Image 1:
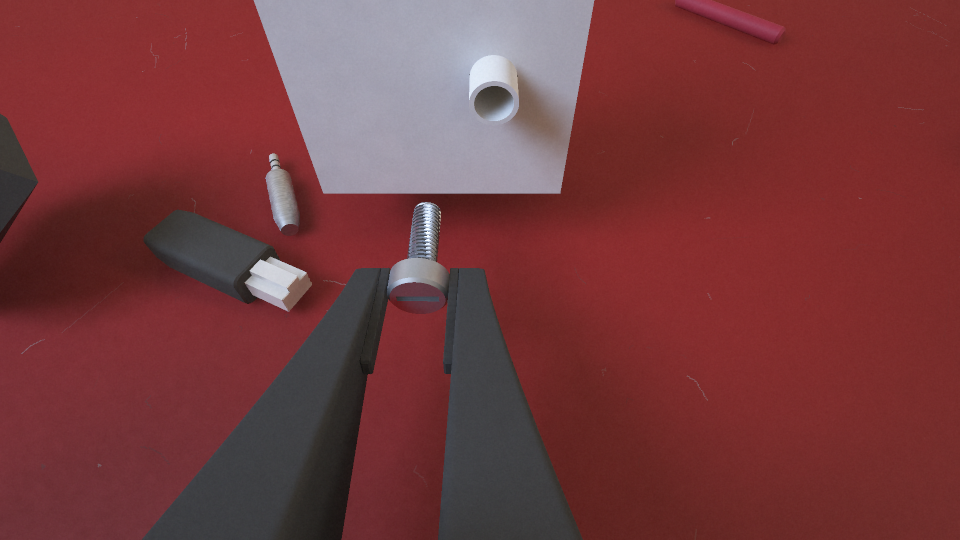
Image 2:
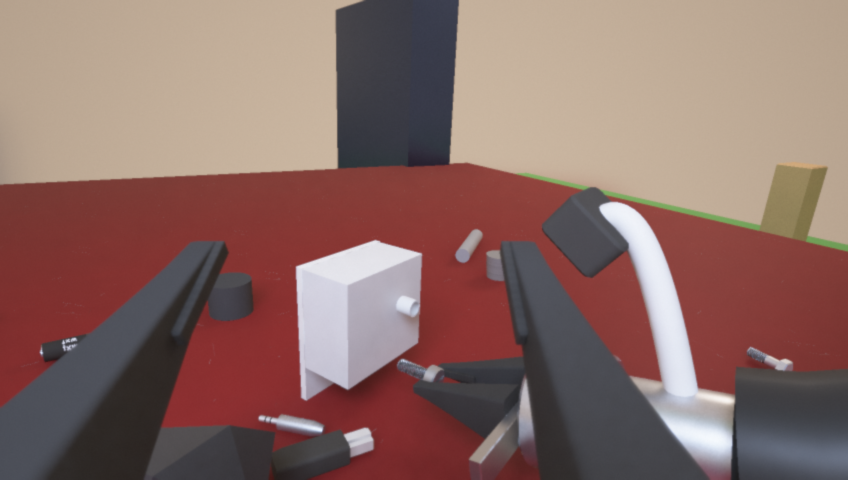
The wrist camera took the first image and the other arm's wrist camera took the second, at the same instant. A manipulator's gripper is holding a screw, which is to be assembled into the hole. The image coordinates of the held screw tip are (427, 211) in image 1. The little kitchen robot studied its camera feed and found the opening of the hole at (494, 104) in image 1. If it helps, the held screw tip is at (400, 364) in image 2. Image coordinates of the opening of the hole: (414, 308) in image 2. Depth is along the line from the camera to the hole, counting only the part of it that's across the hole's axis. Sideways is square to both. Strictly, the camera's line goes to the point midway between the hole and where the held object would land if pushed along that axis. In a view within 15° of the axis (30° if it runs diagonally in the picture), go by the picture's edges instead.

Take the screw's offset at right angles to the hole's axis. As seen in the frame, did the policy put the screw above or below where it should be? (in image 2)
Below
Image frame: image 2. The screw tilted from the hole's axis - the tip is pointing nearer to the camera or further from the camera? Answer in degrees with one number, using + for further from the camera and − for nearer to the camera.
1.0
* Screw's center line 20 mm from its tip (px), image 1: (421, 266)
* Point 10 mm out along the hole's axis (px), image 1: (494, 130)
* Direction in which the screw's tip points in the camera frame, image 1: [0.01, -0.78, 0.62]
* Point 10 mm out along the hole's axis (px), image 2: (426, 313)
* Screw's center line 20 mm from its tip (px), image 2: (425, 374)
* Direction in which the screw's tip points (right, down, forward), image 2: [-0.81, -0.19, 0.55]
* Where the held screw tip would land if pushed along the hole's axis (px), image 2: (396, 362)
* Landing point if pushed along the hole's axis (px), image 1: (428, 203)
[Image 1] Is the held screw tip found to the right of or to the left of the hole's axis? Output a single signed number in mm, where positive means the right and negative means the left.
-15.6
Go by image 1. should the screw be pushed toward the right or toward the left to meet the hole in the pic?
toward the right
